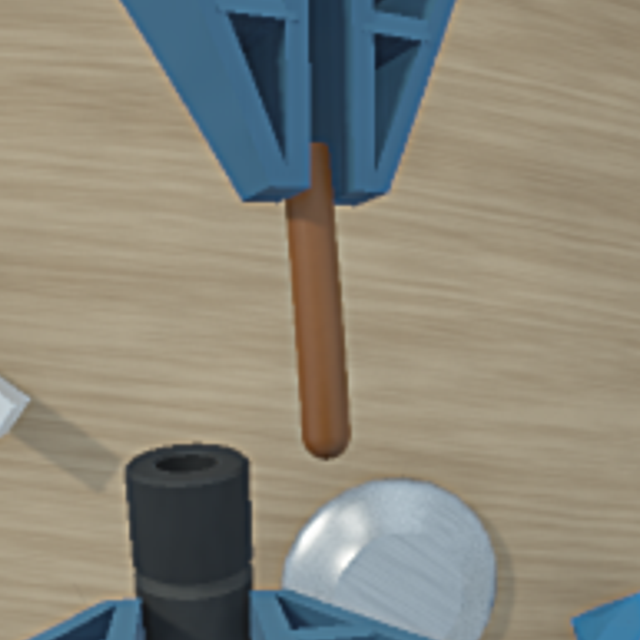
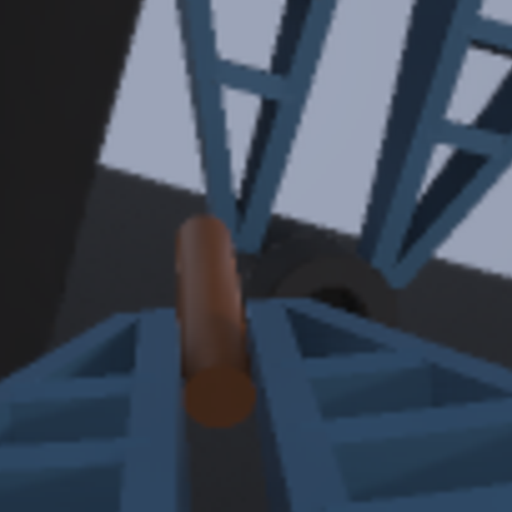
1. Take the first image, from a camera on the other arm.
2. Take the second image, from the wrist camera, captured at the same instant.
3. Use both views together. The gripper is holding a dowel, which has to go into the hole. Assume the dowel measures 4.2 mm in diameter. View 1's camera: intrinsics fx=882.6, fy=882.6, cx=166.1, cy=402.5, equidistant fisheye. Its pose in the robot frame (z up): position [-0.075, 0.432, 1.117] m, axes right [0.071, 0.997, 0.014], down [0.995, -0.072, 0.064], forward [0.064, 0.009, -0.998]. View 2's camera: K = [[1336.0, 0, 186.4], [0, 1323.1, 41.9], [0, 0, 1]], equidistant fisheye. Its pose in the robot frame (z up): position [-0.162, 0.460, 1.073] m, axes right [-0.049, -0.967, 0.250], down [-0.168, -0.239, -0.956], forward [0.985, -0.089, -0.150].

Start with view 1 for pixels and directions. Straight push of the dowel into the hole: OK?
Not yet. Tilt the dowel's tail end 14° toward the viewer, pivoting on its leading end. Shift the dowel 12.2 mm to the left and 3.5 mm away from the viewer. Then push it straight in.
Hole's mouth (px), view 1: [186, 460]
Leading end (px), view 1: [327, 459]
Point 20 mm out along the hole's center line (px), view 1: [171, 233]
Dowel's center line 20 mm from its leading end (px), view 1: [311, 224]
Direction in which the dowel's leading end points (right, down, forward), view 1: [0.06, 1.00, 0.00]
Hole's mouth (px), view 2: [331, 322]
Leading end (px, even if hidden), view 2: [202, 232]
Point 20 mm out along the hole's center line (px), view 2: [393, 381]
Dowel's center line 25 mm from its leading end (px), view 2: [218, 383]
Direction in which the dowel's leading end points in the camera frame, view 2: [-0.02, -0.23, 0.97]
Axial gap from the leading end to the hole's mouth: 0.7 mm
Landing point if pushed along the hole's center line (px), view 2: [201, 231]
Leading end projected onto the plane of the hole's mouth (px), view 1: [327, 468]
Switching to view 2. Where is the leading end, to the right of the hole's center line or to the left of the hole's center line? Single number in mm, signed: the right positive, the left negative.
-10.3
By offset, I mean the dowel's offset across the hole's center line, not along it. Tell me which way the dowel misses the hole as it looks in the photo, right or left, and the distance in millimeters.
Left, 10.3 millimeters
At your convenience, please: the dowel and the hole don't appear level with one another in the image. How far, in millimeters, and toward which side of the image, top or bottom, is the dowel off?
Toward the top, 7.5 mm
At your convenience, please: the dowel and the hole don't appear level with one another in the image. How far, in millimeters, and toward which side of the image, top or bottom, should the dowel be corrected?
Toward the bottom, 7.5 mm
